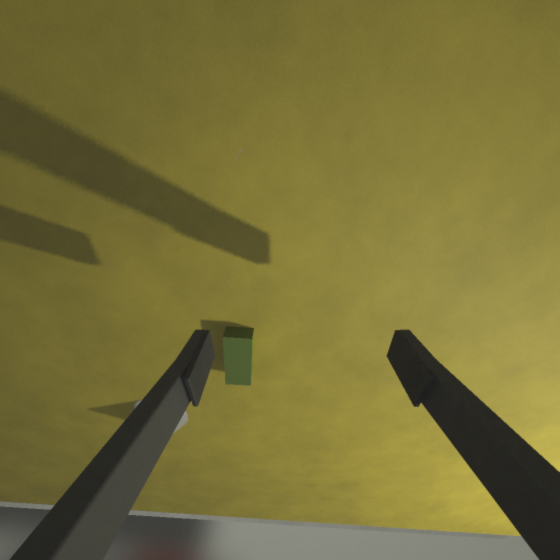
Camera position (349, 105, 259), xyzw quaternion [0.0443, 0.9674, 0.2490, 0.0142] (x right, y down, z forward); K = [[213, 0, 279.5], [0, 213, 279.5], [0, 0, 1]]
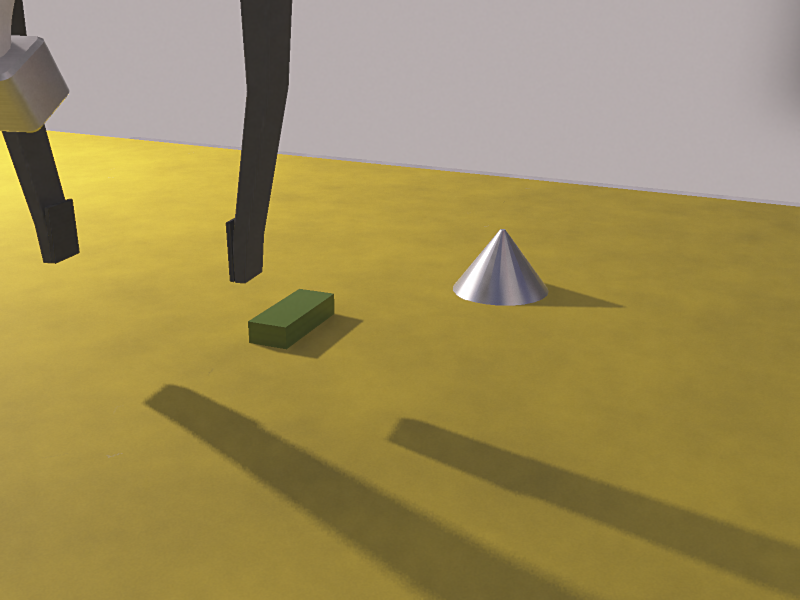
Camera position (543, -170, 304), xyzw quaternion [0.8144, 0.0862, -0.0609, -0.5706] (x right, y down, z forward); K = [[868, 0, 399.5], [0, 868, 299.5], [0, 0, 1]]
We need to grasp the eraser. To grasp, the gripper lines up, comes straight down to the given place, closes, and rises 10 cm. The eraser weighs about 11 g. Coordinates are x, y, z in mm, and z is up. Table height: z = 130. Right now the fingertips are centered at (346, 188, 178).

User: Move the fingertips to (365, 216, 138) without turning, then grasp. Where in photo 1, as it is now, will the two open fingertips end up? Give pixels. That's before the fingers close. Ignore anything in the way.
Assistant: (211, 333) and (333, 333)

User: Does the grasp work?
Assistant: No

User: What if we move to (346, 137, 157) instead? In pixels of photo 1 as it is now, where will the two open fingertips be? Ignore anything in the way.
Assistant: (199, 237) and (387, 236)

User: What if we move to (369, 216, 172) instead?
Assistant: (190, 371) and (339, 372)
